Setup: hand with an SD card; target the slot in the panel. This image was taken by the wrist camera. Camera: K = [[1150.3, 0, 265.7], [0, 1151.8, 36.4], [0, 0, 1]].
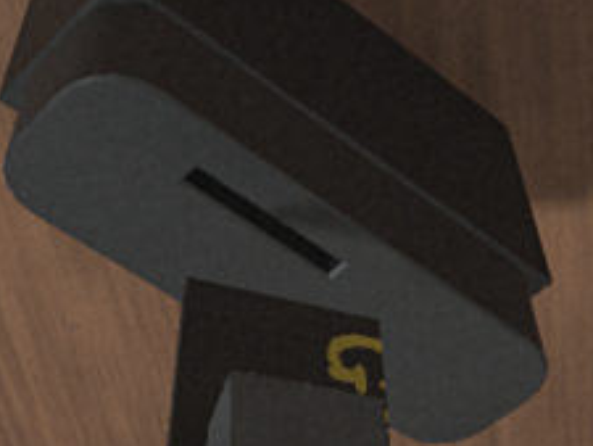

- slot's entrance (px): (265, 224)
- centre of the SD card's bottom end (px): (281, 303)
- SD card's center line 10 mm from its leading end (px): (281, 368)
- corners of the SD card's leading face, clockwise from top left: (187, 275), (379, 318), (373, 330), (183, 287)
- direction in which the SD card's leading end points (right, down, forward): [0.02, -0.54, 0.84]
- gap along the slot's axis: 12 mm
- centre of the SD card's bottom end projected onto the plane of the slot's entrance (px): (280, 236)

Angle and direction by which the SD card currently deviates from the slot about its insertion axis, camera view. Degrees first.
24° counterclockwise

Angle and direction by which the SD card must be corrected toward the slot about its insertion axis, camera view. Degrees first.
24° clockwise

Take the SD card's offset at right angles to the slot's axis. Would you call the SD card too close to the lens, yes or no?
No

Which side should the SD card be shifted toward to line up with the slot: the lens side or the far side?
the lens side
